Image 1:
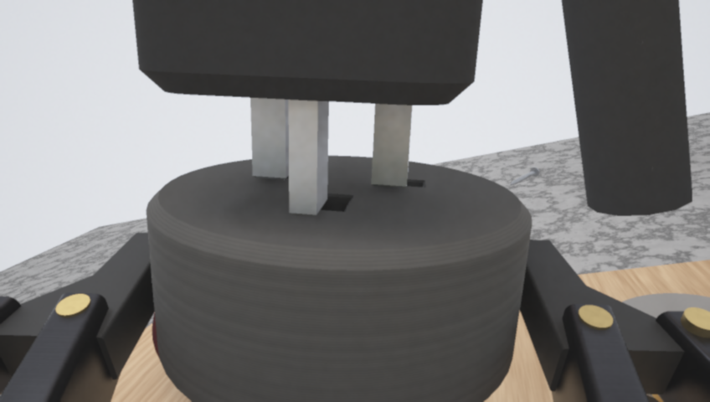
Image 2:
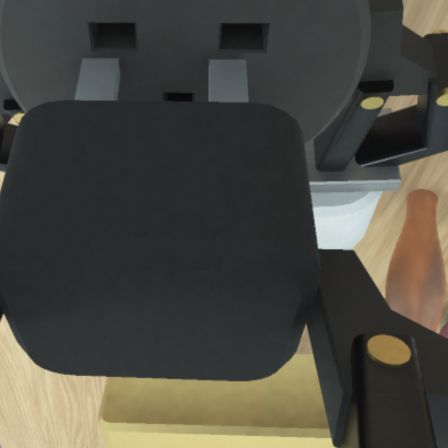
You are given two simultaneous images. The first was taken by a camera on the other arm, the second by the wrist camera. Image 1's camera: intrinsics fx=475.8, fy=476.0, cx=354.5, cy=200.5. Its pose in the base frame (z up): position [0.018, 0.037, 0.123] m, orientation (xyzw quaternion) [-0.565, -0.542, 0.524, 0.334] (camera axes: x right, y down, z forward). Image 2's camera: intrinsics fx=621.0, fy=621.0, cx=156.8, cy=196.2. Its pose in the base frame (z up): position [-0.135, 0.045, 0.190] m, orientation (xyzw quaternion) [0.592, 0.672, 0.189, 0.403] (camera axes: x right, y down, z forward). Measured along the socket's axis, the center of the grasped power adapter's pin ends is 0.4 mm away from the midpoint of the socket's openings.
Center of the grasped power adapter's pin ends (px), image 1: (319, 195)
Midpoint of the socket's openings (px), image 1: (339, 190)
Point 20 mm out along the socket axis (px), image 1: (342, 73)
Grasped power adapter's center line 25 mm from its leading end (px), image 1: (321, 35)
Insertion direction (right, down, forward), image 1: [-0.04, 0.96, 0.27]
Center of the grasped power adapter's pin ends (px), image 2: (165, 106)
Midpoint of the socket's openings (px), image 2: (178, 81)
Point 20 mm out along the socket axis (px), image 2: (174, 162)
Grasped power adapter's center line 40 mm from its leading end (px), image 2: (153, 292)
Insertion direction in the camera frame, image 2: [0.05, -0.77, 0.64]
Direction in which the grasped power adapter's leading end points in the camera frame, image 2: [0.05, -0.78, 0.62]
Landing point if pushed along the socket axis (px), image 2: (165, 104)
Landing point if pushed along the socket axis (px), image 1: (319, 197)
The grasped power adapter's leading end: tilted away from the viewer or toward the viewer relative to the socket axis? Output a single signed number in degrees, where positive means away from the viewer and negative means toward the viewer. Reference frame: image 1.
1
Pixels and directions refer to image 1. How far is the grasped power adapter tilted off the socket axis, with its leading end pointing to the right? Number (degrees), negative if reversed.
0
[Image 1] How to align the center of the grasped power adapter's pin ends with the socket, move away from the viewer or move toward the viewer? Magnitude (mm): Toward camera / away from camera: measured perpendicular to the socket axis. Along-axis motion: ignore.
Away, 5.0 mm
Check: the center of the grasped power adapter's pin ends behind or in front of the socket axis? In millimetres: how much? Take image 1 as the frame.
In front, 5.0 mm
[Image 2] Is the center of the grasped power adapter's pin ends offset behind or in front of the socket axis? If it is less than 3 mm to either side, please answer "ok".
Behind
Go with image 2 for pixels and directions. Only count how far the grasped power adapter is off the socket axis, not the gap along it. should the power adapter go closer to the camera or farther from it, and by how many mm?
closer to the camera, 5.6 mm
